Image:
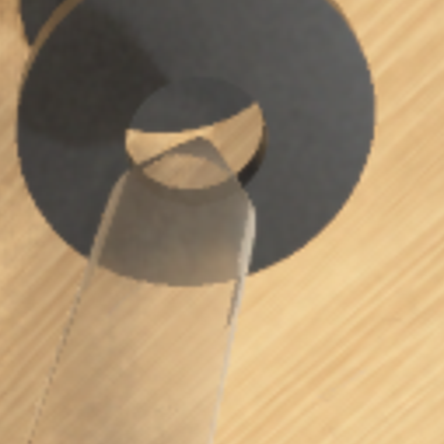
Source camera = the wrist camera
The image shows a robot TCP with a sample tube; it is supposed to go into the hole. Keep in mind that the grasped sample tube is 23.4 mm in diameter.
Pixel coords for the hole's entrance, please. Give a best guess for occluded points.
(196, 143)

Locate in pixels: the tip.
(199, 152)

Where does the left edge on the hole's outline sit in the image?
(127, 158)

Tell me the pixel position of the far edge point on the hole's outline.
(208, 204)

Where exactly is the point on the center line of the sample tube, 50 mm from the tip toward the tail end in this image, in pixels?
(150, 333)

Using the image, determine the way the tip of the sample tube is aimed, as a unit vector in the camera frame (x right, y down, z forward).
[0.18, -0.69, 0.70]

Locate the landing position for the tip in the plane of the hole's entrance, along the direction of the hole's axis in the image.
(196, 135)

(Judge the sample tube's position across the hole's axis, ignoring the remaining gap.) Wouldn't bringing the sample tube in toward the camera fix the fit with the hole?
No

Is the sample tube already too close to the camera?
Yes

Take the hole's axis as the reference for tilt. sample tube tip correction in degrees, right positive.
-13

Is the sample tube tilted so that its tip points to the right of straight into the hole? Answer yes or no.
yes
